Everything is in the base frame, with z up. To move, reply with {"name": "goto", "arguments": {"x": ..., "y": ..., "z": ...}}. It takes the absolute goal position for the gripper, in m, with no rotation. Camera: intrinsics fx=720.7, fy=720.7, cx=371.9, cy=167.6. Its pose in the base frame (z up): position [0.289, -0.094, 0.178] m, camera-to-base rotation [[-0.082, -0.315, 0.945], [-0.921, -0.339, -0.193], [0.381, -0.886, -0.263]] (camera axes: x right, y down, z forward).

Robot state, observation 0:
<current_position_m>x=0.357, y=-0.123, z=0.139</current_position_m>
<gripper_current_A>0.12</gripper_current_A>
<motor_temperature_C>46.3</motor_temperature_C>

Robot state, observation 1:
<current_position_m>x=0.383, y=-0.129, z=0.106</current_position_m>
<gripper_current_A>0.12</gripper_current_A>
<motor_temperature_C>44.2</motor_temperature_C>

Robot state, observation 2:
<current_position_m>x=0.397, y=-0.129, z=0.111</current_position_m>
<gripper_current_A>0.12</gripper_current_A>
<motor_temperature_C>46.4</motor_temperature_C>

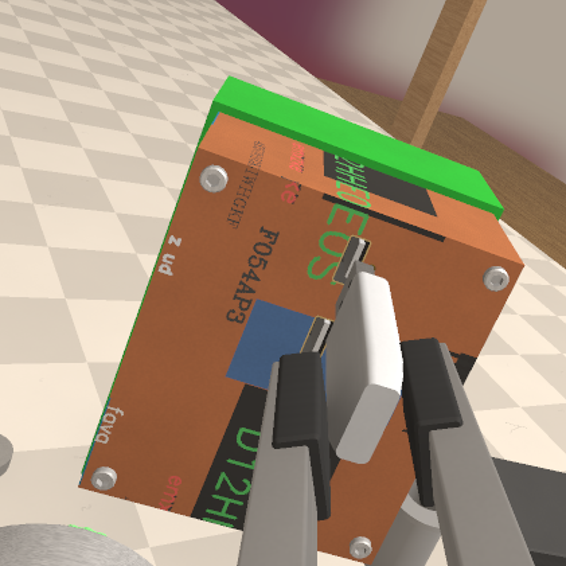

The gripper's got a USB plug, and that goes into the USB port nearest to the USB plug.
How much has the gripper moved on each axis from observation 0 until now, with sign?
x=0.040, y=-0.006, z=-0.028

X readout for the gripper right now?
0.397

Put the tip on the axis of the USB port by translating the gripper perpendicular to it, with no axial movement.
{"name": "goto", "arguments": {"x": 0.397, "y": -0.129, "z": 0.111}}

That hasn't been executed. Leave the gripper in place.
{"name": "goto", "arguments": {"x": 0.397, "y": -0.129, "z": 0.111}}

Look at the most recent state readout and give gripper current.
0.12 A
